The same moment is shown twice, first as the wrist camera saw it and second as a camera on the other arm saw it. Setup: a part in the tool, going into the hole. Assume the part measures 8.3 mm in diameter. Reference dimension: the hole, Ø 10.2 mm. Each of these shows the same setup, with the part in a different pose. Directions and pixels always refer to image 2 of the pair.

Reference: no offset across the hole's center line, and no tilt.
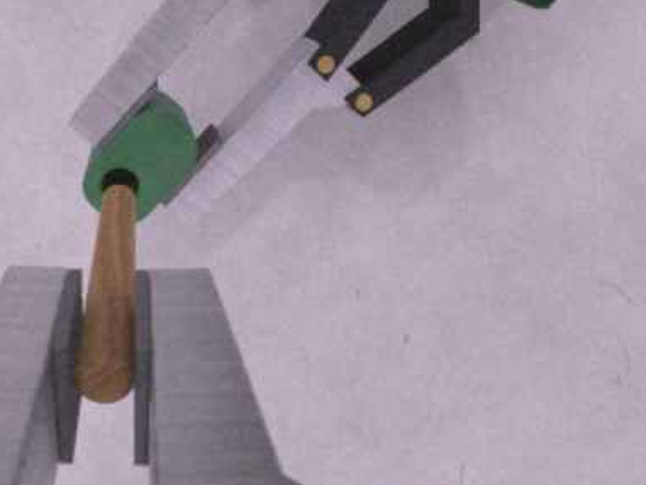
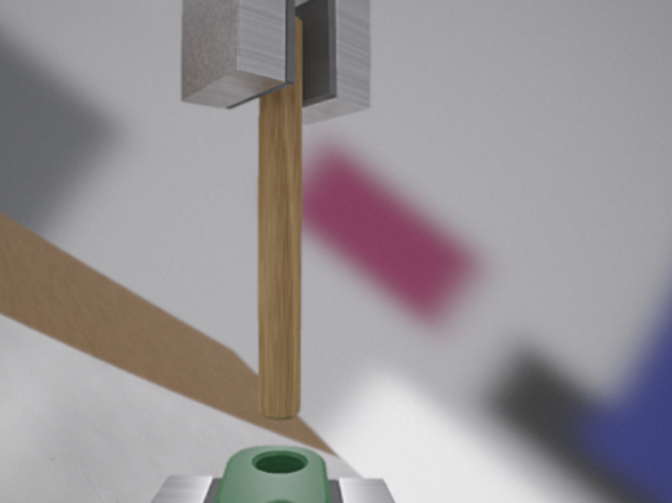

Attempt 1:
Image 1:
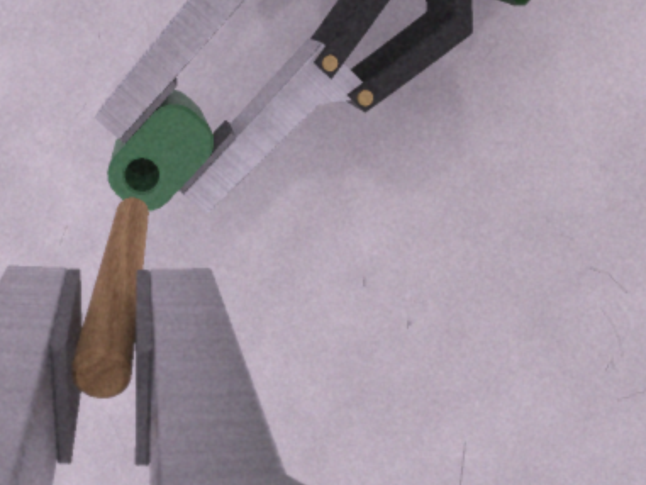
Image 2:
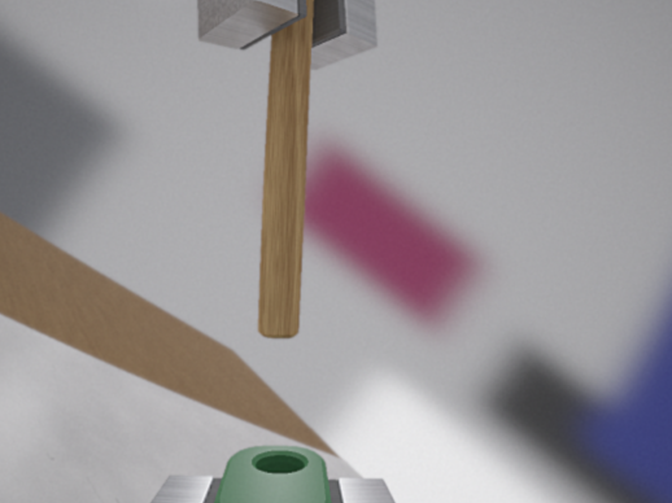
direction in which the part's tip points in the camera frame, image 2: [-0.04, 0.98, 0.20]
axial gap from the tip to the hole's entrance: 25.4 mm

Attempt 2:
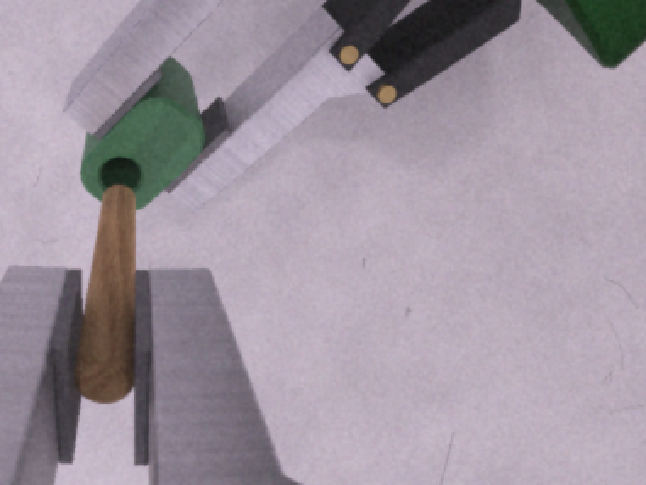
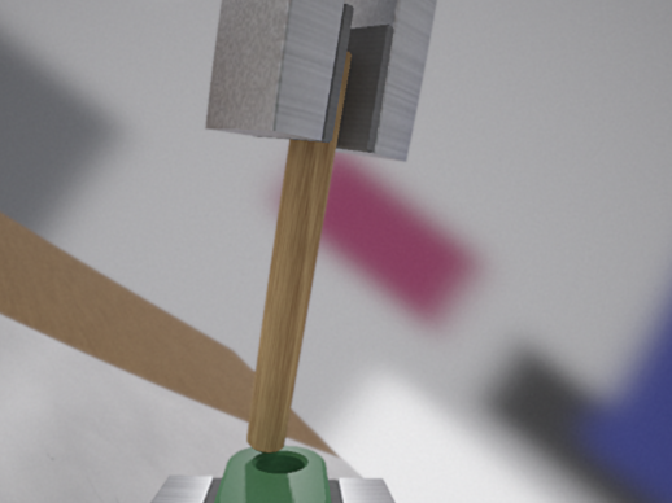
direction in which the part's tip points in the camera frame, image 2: [-0.15, 0.92, 0.36]
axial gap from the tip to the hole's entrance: 1.9 mm
